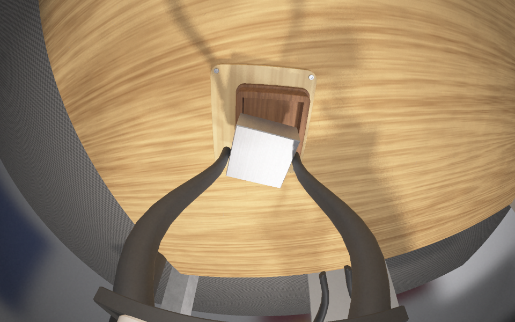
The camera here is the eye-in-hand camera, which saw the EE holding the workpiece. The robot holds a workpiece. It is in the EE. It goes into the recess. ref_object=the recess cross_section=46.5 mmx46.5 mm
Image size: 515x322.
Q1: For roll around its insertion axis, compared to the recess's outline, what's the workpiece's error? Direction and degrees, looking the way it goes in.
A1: Clockwise 11°
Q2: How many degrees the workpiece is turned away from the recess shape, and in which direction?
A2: 11° clockwise
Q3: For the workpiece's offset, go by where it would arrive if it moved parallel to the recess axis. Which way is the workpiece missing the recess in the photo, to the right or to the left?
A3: It's missing it to the left.
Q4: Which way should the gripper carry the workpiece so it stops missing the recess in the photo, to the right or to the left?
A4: It should carry it to the right.
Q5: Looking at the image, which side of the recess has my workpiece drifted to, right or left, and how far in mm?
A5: Left, 7 mm
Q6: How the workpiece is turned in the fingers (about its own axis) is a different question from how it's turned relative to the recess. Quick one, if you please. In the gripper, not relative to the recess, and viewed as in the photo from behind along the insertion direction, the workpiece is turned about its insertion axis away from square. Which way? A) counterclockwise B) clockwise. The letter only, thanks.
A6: B
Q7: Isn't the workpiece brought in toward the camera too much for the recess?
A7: No
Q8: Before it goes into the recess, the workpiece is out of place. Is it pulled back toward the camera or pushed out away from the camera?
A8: Pushed out
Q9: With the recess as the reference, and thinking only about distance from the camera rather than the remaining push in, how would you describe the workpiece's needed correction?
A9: Closer to the camera
